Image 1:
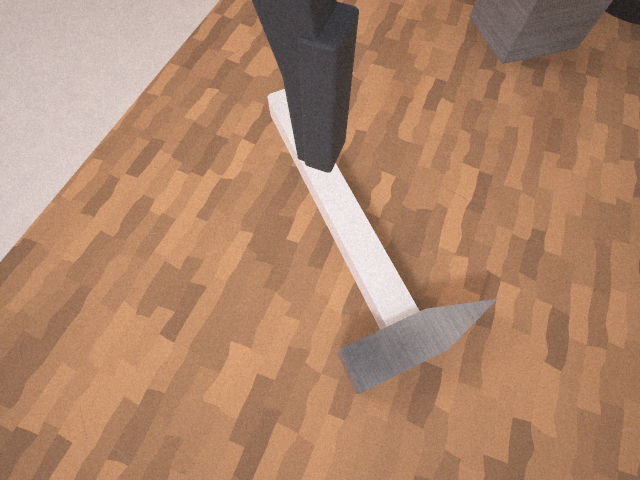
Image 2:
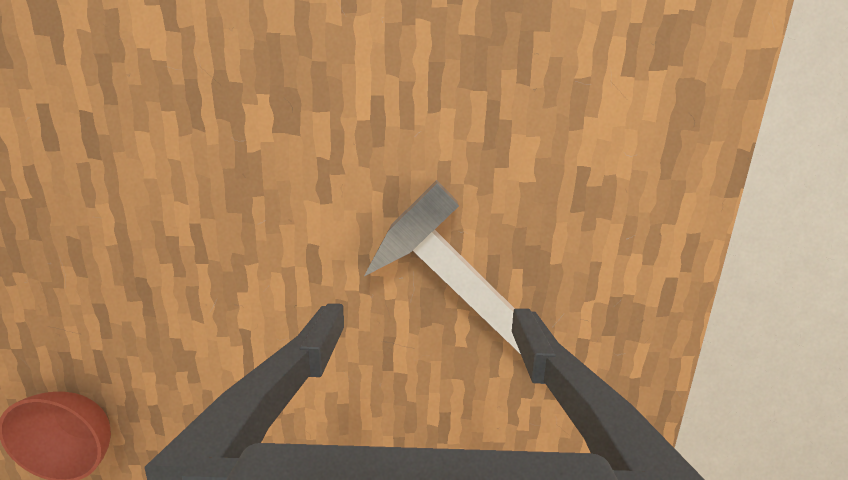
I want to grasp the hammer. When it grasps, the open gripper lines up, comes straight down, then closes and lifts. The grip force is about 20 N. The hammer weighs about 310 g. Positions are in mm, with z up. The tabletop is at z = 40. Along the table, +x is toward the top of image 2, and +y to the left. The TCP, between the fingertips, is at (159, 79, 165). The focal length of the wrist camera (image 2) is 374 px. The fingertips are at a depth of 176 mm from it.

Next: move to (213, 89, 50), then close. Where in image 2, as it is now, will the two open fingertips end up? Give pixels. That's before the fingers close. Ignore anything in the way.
(362, 174) and (471, 176)

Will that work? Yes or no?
No
